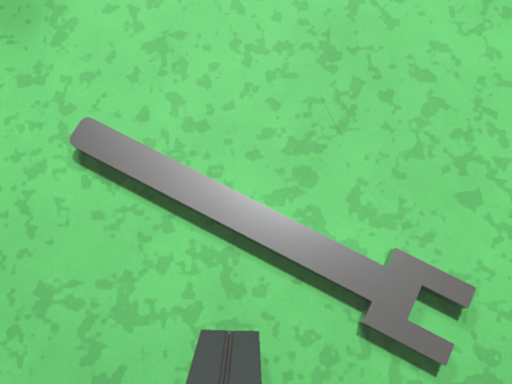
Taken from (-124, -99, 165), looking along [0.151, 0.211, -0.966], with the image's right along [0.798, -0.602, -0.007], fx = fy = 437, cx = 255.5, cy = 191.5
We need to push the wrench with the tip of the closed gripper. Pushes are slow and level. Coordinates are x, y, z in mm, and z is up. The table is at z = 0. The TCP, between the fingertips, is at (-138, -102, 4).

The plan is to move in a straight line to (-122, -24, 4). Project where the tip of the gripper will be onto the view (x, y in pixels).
(145, 147)

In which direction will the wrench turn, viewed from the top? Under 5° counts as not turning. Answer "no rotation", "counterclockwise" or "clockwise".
clockwise

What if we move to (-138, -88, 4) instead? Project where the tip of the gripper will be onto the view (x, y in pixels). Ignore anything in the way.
(206, 308)

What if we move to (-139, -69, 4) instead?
(176, 267)

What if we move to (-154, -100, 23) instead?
(180, 371)

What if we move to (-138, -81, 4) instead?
(196, 293)

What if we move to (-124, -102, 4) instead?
(261, 316)

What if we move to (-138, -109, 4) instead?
(241, 358)
